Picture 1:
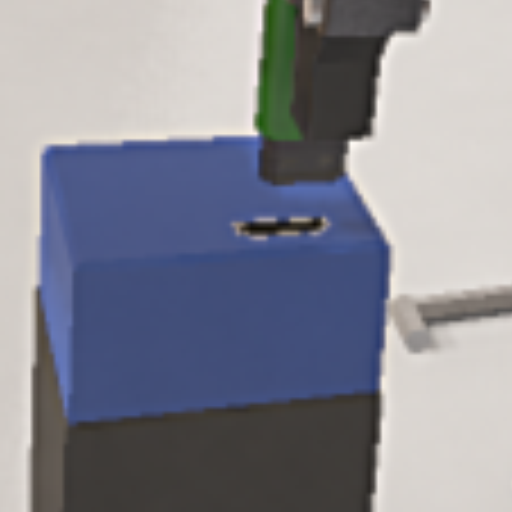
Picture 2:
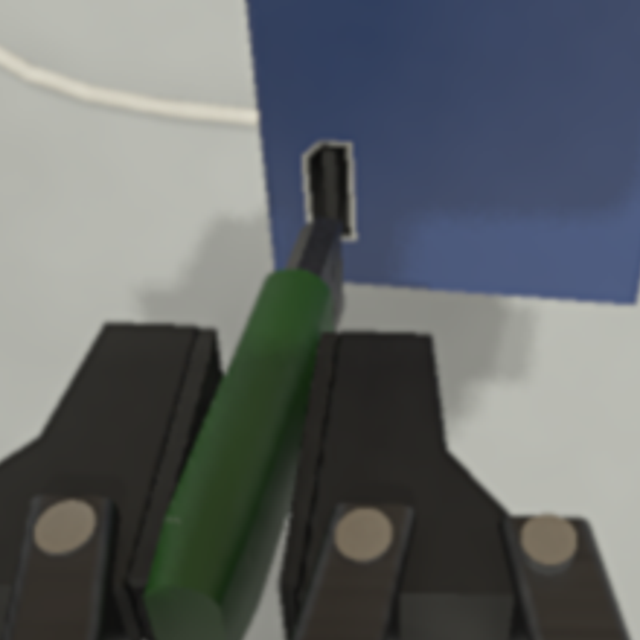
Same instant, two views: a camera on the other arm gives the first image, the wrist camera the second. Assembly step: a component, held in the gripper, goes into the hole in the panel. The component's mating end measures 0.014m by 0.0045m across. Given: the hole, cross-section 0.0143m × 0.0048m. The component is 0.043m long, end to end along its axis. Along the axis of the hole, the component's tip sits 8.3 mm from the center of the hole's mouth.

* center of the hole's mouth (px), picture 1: (282, 227)
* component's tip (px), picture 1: (302, 178)
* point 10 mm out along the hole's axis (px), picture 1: (286, 171)
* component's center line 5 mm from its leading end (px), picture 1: (305, 150)
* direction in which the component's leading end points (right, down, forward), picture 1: [-0.14, 0.93, 0.34]
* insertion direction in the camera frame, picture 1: [-0.11, 0.95, 0.28]
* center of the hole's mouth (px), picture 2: (329, 191)
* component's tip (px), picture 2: (323, 261)
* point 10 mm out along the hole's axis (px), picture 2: (312, 252)
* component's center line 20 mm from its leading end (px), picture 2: (270, 406)
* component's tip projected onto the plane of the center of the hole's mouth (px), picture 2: (336, 210)
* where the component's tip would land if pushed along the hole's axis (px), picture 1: (299, 224)

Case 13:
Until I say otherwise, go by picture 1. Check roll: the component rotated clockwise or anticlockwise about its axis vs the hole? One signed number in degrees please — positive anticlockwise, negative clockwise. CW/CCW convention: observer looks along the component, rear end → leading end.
0

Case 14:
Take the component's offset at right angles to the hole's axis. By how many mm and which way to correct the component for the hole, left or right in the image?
2.7 mm left

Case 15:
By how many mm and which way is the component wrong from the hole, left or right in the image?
2.7 mm right

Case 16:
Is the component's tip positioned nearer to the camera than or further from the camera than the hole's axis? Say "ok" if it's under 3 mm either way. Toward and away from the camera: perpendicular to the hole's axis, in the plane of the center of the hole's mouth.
ok

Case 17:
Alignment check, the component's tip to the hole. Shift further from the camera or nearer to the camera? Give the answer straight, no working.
nearer
